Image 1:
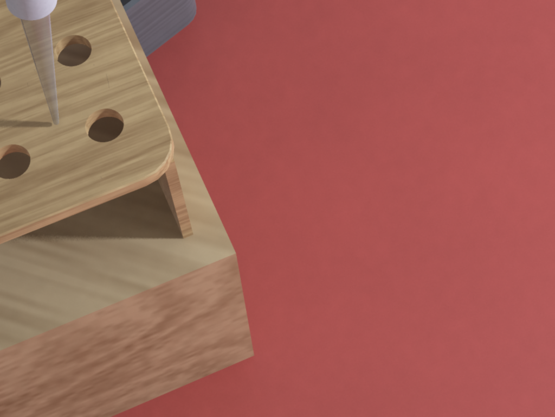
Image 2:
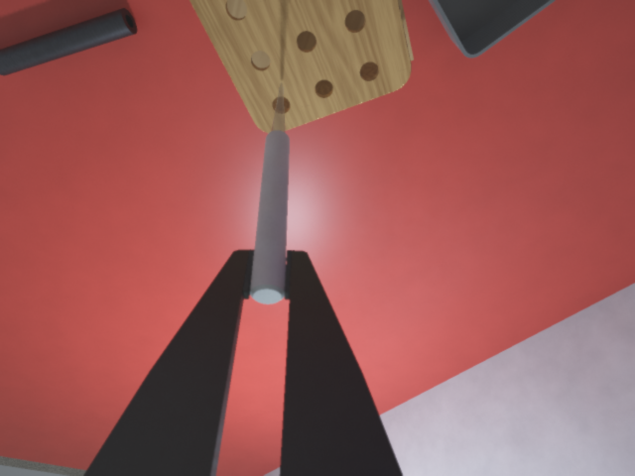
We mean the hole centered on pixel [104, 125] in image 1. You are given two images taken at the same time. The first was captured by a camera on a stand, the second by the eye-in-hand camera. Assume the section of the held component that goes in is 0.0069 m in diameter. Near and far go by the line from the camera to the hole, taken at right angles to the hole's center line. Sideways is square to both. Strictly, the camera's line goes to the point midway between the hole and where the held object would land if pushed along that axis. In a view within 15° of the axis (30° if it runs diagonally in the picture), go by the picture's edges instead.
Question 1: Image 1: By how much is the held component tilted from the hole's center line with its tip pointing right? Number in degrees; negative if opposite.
-6

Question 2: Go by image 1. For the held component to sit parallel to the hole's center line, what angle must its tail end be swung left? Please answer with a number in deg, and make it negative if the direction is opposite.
+6

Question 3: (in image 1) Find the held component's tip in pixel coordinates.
(56, 122)

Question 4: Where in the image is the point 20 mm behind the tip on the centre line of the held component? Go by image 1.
(47, 77)

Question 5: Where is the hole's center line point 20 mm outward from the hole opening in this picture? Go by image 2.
(278, 122)

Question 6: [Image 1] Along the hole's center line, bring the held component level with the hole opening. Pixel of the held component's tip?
(57, 124)

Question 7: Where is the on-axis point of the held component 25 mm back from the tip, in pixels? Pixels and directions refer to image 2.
(279, 110)

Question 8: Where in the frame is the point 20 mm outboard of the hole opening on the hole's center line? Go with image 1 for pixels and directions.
(89, 81)

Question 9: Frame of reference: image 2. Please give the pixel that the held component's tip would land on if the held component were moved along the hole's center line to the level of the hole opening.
(281, 83)

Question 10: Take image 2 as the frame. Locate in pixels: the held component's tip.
(281, 84)

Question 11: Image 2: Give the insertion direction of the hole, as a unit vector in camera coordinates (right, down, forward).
[-0.01, -0.68, 0.73]

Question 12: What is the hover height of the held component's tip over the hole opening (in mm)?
1 mm

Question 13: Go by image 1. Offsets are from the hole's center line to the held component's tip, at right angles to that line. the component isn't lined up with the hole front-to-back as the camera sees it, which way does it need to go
forward, toward the camera

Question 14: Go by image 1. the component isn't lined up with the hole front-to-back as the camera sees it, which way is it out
back, away from the camera

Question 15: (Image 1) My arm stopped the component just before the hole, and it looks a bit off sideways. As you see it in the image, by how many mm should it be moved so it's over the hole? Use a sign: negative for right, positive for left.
-11 mm

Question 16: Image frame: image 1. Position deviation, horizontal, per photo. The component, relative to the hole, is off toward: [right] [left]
Left

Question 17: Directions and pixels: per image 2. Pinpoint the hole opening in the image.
(281, 105)

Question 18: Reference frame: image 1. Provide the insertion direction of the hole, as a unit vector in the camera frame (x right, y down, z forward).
[0.04, 0.44, 0.90]
